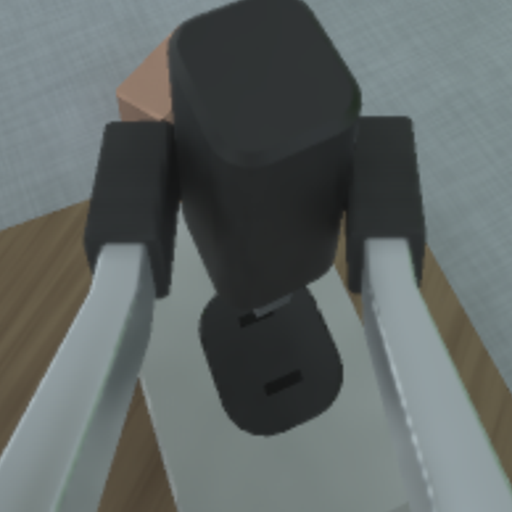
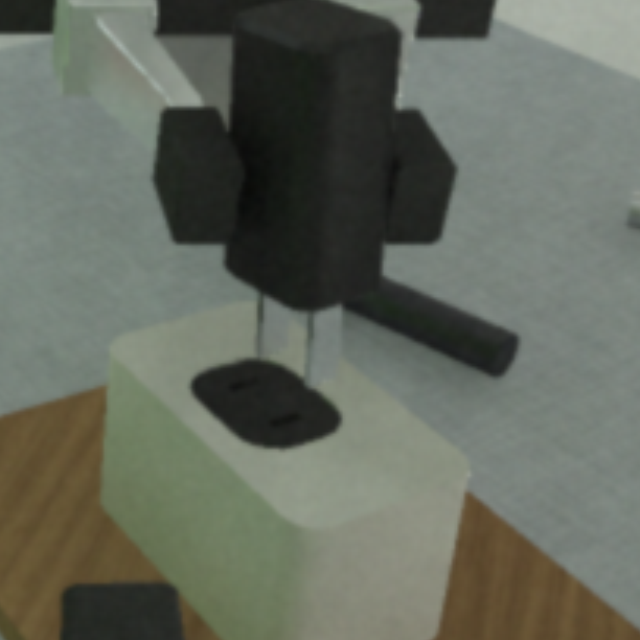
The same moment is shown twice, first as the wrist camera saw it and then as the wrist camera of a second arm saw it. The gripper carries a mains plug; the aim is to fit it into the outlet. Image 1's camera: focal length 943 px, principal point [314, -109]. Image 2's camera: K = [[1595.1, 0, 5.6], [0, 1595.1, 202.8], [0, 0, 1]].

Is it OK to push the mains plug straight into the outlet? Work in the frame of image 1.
No. Swing the mains plug's back end 5° further from the camera, pivoting on its tip. Roll it 4° clockwise, as seen from its back end. Shift the mains plug 2.0 mm to the right and 7.6 mm nearer to the camera. Then slide it straight in.

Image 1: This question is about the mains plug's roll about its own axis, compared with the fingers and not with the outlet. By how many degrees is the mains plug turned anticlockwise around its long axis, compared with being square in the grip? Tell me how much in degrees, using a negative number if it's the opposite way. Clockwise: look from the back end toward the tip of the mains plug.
+26

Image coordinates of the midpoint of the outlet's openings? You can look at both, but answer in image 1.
[270, 348]

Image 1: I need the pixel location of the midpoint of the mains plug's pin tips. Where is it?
[256, 273]

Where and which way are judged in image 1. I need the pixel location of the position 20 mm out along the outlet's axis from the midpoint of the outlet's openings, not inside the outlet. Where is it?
[268, 294]

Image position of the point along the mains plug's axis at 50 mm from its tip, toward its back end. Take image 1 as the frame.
[261, 122]

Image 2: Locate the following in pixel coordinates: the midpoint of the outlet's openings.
[264, 401]

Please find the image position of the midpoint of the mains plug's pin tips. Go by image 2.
[295, 367]

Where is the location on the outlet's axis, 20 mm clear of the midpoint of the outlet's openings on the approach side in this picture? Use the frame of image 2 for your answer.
[276, 308]

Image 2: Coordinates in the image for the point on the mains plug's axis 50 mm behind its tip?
[312, 99]

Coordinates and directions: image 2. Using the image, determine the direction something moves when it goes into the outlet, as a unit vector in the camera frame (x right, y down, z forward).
[-0.02, 0.88, 0.47]

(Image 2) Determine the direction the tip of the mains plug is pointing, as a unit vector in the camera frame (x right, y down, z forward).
[0.02, 0.91, 0.40]

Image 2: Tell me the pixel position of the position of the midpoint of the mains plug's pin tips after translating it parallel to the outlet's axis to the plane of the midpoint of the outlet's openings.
[288, 425]

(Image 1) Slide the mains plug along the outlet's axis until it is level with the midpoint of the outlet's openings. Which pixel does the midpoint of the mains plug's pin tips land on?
[257, 306]

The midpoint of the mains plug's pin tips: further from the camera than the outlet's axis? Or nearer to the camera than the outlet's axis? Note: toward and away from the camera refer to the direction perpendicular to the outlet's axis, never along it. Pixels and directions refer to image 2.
Nearer

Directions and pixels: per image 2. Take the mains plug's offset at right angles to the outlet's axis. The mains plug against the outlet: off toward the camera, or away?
toward the camera

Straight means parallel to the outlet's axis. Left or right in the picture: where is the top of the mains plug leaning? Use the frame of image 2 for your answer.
Left

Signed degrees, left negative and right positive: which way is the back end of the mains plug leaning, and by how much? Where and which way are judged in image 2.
-3°
